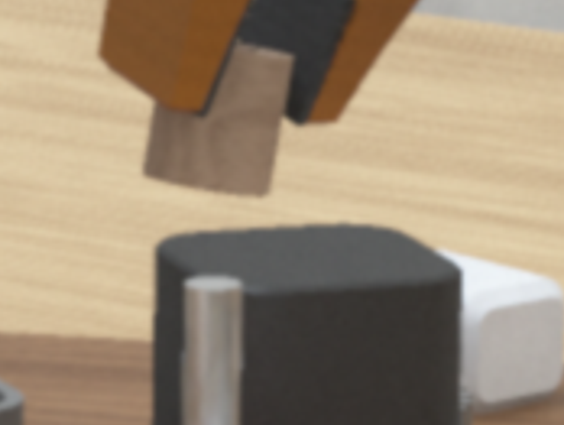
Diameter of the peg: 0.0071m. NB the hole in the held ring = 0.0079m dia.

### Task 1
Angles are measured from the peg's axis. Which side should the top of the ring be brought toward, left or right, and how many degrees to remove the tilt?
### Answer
Left, 9°

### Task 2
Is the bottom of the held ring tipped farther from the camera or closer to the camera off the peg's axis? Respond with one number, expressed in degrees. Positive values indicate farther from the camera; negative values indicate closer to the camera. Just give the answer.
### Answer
-7

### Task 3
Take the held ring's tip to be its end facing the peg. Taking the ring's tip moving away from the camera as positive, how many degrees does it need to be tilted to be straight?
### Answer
7°
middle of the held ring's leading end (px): [205, 185]
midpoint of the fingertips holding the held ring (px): [215, 97]
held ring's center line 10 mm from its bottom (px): [219, 105]
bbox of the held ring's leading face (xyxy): [141, 173, 269, 197]
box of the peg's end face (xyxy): [185, 277, 242, 289]
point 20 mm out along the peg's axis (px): [216, 125]
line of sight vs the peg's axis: 77 degrees
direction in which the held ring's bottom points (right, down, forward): [-0.17, 0.99, 0.02]
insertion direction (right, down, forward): [-0.02, 0.99, 0.15]
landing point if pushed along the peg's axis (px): [203, 288]
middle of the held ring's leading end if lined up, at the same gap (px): [215, 180]
